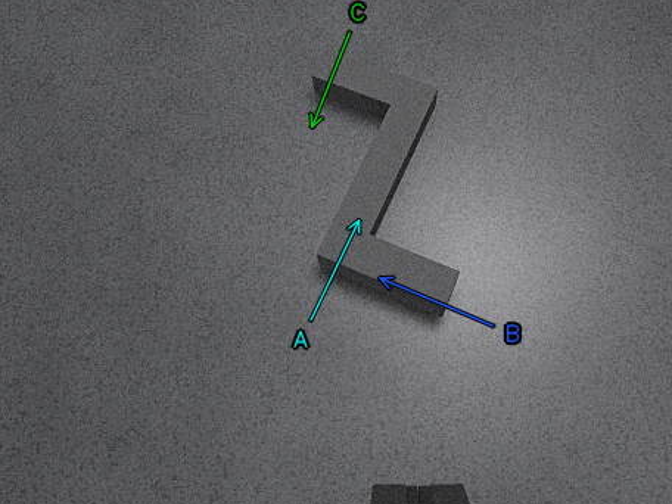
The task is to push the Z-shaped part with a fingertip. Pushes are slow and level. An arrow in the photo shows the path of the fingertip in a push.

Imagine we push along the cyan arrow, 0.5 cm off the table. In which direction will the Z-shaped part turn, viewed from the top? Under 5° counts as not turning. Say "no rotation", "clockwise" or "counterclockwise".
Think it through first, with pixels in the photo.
The push goes from [310, 320] to [359, 220].
In the photo, it goes mostly up.
The center of mass is at [380, 174].
The push's line passes through the center of mass.
Pushing up, through the center of mass, slides it with almost no turn.
Answer: no rotation
